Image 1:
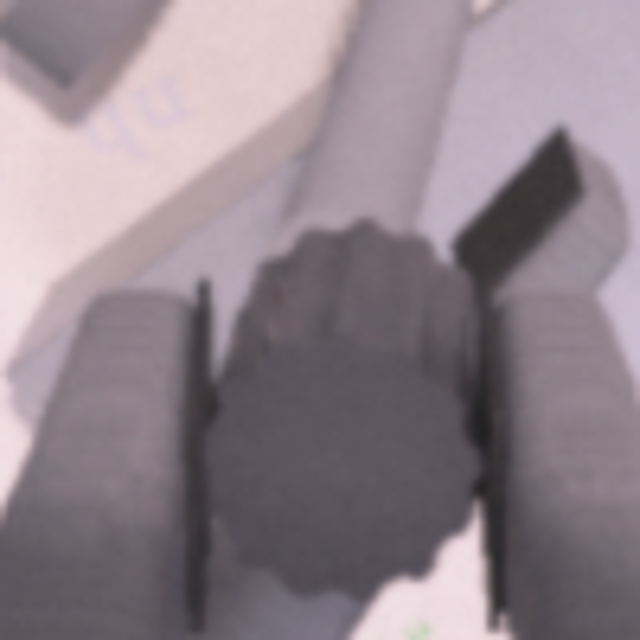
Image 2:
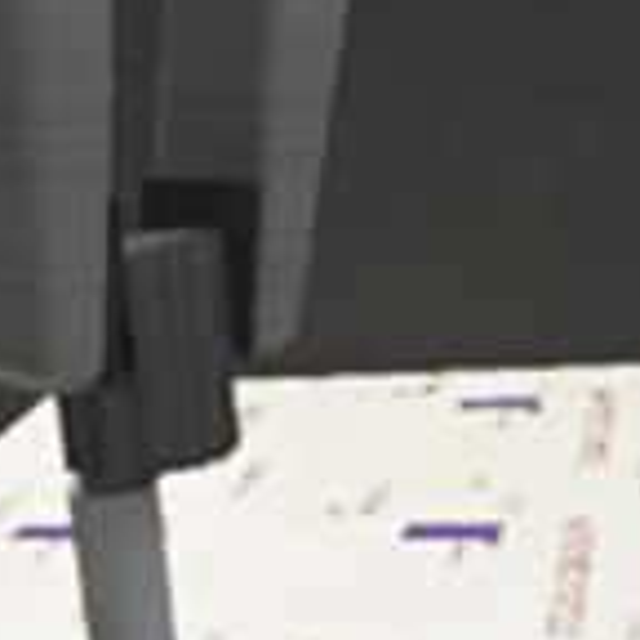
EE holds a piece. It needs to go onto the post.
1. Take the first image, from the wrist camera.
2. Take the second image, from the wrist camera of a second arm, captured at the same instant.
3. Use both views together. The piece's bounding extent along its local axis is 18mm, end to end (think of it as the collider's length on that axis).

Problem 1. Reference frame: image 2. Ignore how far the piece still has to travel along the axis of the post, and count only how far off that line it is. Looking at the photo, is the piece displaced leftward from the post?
No

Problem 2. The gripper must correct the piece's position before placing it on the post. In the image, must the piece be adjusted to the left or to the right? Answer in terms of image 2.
To the left

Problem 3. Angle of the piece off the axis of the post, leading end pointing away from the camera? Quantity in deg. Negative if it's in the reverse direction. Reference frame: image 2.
-5

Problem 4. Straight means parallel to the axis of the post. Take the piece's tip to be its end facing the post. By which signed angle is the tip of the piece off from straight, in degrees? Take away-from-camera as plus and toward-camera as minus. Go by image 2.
-5°
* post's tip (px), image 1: x=334, y=272
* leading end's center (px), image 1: x=362, y=340
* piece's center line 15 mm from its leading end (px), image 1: x=343, y=445
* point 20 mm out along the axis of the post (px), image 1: x=285, y=425
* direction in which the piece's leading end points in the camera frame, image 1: [0.08, -0.17, 0.98]
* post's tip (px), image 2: x=111, y=481
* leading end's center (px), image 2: x=152, y=458
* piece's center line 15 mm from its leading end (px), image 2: x=131, y=283
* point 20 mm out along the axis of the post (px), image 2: x=81, y=252
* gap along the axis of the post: 2.0 mm
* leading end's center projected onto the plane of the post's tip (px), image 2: x=154, y=479
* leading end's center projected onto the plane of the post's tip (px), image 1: x=366, y=326

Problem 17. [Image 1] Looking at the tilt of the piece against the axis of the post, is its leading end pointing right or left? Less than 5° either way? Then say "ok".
ok

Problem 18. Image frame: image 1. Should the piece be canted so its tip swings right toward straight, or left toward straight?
Right
